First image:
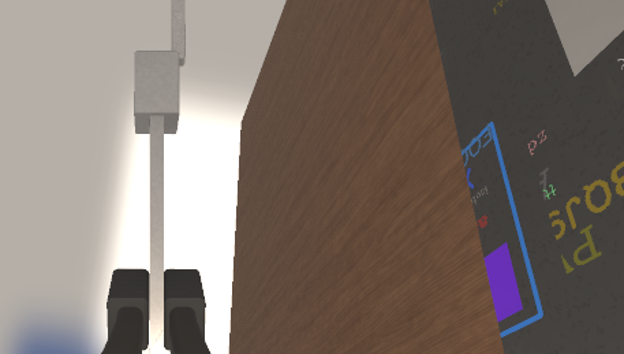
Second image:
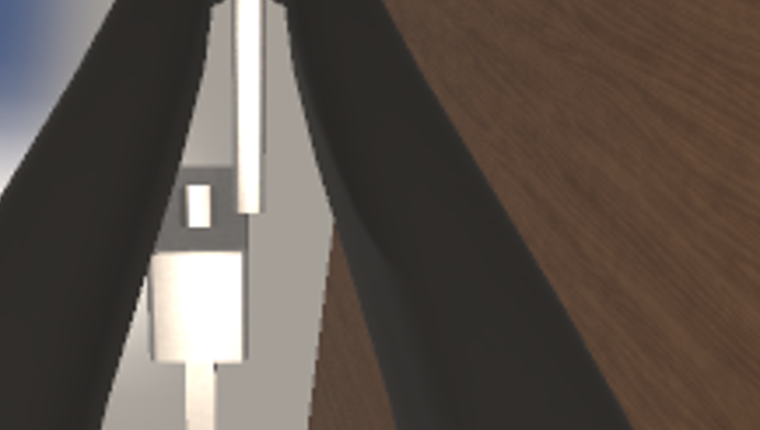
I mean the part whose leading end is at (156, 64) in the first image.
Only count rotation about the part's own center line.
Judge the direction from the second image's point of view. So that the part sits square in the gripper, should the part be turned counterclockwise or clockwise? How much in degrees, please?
0.9 degrees clockwise
